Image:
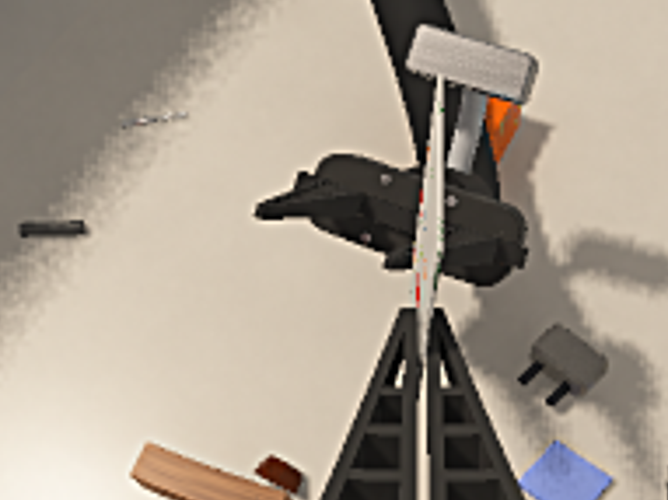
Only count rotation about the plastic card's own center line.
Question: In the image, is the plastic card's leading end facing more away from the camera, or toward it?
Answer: away
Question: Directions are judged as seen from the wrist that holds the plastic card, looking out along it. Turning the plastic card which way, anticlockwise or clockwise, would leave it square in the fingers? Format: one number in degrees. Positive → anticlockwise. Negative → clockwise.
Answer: 7
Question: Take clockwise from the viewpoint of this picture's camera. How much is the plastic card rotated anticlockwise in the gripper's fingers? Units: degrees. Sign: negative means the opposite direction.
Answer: -7
